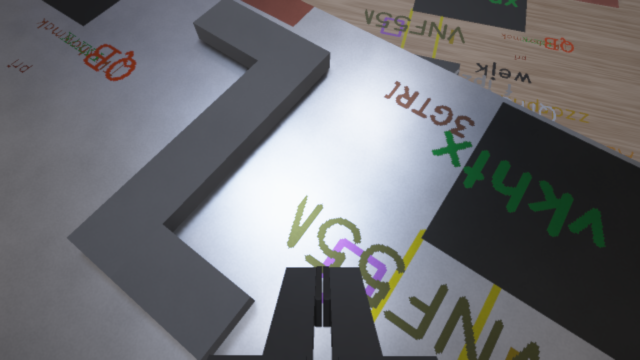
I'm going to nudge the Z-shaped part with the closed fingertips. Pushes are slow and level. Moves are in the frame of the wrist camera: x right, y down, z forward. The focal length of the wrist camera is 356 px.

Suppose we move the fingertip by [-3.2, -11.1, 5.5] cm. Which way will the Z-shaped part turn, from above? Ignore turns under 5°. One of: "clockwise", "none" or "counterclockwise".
counterclockwise
